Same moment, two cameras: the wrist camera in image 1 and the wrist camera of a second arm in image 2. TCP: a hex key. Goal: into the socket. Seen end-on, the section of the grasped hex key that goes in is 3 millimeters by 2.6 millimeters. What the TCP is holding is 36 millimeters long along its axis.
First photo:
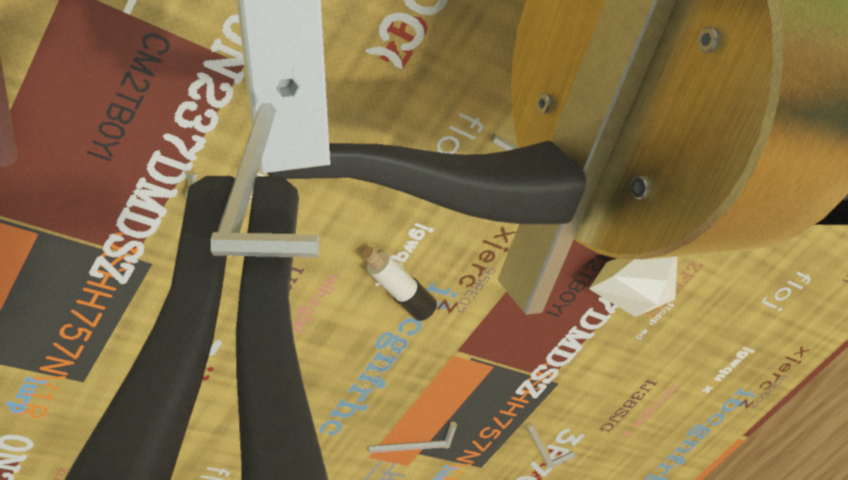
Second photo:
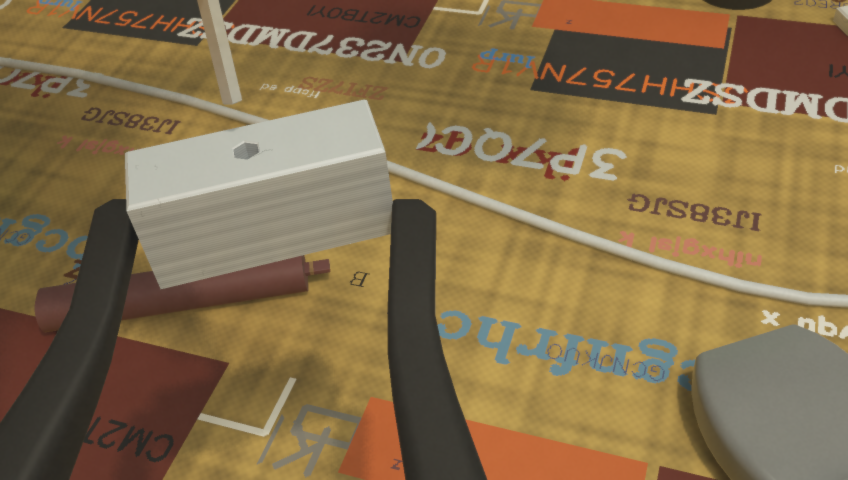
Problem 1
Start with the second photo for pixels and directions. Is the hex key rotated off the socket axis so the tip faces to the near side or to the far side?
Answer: near side
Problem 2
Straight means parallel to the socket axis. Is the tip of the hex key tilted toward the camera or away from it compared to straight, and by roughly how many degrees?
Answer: Toward the camera, 15°
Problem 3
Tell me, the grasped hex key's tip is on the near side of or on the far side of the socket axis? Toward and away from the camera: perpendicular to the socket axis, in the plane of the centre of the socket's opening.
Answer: far side
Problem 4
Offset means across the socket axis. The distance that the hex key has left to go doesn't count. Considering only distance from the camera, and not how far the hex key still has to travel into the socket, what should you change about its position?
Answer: Move it closer to the camera
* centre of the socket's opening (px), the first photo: (287, 88)
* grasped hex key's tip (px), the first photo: (267, 109)
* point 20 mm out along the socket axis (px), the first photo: (304, 155)
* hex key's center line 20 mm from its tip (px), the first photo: (244, 180)
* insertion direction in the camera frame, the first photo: [-0.24, -0.62, 0.74]
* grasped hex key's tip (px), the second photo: (232, 101)
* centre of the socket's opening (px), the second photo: (245, 149)
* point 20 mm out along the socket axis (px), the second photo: (209, 23)
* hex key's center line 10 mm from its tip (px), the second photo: (215, 29)
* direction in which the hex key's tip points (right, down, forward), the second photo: [0.12, 0.86, 0.50]
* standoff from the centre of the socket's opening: 6 mm
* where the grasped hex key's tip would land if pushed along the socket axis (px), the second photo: (241, 133)
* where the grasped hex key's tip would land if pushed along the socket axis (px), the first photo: (263, 91)
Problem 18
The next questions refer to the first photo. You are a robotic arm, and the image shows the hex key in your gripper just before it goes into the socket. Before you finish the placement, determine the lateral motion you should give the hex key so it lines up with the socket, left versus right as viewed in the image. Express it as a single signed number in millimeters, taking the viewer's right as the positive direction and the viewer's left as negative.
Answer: +4 mm
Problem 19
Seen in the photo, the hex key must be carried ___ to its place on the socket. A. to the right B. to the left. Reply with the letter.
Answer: A
